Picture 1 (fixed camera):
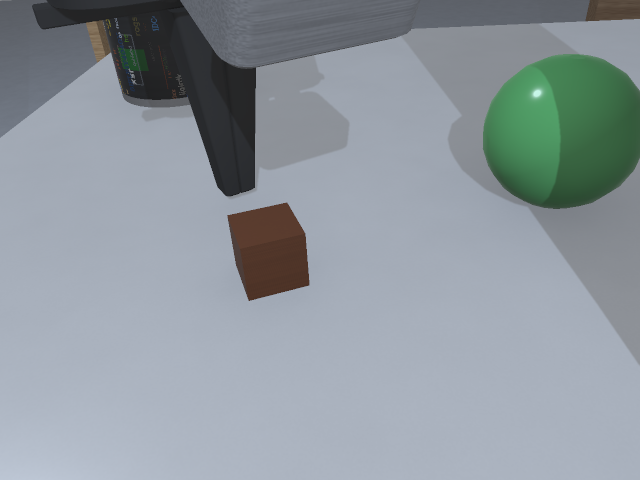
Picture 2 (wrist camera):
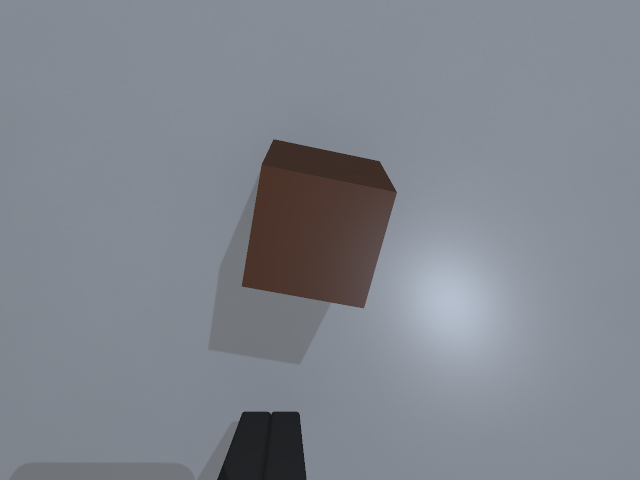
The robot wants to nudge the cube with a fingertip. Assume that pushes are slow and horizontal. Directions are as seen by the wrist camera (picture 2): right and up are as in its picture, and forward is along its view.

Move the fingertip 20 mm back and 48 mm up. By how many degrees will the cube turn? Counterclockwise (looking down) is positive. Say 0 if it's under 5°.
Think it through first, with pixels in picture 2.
The push goes from (271, 426) to (261, 220).
In picture 2, it goes mostly up.
The center of mass is at (316, 218). Projected to the push's height, it's at (316, 211).
The push's line passes left of the center of mass.
Pushing up, left of the center of mass, turns it clockwise.
Answer: -28
